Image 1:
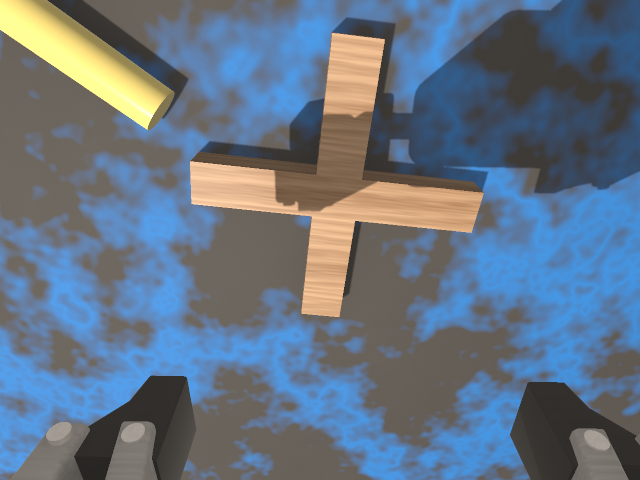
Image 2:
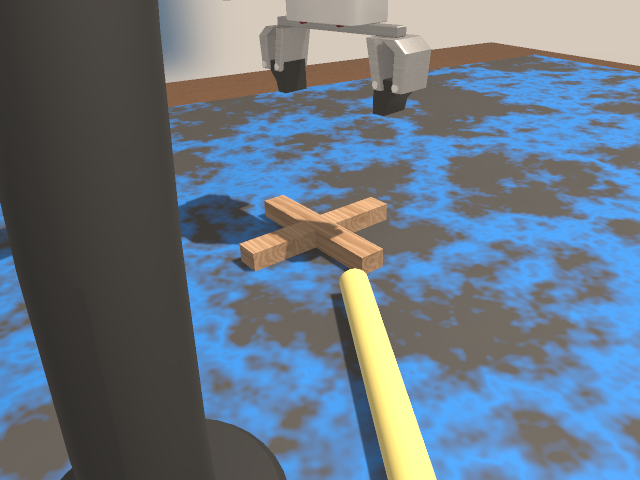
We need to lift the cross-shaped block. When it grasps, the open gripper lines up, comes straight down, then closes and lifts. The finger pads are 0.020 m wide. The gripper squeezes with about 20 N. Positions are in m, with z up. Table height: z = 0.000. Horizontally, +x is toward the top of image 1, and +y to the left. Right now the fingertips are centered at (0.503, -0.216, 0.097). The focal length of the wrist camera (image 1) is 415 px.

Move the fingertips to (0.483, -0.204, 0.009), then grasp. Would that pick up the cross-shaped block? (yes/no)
yes

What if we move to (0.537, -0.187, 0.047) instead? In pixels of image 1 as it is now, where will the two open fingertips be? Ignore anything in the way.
(131, 205) and (388, 209)

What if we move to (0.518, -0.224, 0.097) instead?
(215, 359) and (564, 365)
